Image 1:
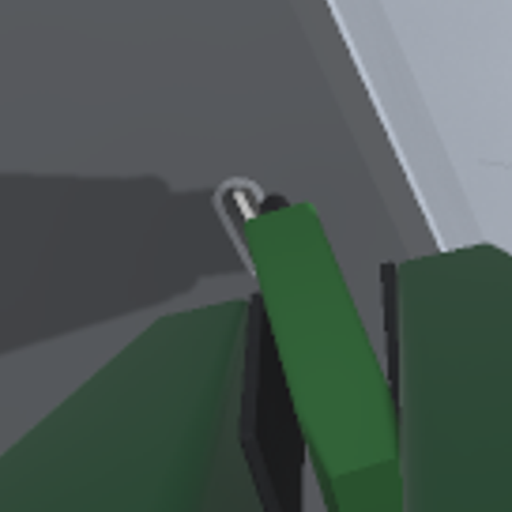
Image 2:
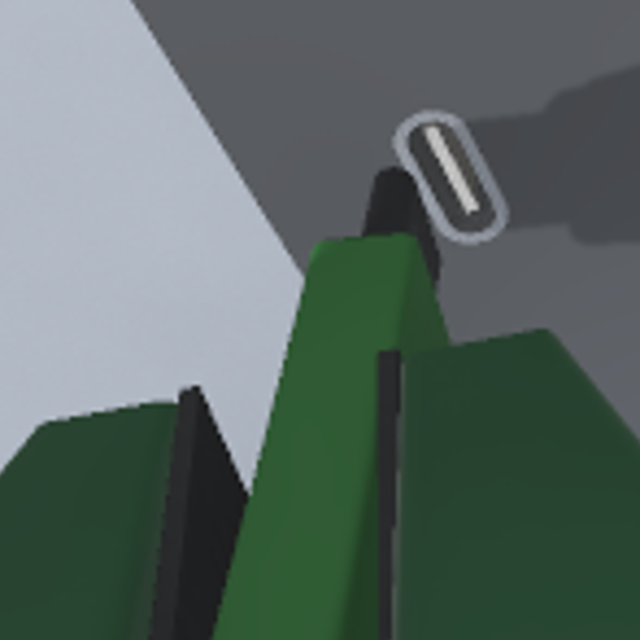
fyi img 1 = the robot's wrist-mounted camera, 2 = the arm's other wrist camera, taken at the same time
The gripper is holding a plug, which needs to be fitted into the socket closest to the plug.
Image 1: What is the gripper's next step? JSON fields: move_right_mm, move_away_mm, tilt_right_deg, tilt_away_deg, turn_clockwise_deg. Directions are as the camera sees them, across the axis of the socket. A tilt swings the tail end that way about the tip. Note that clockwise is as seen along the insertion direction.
{"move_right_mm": -2.5, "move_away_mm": 0.9, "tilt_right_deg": -9, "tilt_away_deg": 5, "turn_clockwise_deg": -10}
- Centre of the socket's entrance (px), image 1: [254, 229]
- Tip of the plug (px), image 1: [283, 237]
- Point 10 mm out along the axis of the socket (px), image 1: [249, 285]
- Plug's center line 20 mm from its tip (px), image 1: [320, 345]
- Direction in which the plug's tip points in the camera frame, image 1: [-0.16, -0.45, 0.88]
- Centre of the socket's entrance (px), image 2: [452, 178]
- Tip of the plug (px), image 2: [408, 219]
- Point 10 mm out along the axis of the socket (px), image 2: [459, 295]
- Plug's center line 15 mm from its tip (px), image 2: [367, 424]
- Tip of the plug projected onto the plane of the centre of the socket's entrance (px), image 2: [407, 187]
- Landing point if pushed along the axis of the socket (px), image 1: [284, 222]

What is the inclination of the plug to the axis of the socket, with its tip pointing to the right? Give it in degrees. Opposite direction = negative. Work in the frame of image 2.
9

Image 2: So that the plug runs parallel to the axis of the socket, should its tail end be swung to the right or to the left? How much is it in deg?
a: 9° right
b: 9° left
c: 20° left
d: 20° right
a

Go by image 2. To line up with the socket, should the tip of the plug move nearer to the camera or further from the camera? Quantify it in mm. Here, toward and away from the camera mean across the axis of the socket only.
0.5 mm nearer
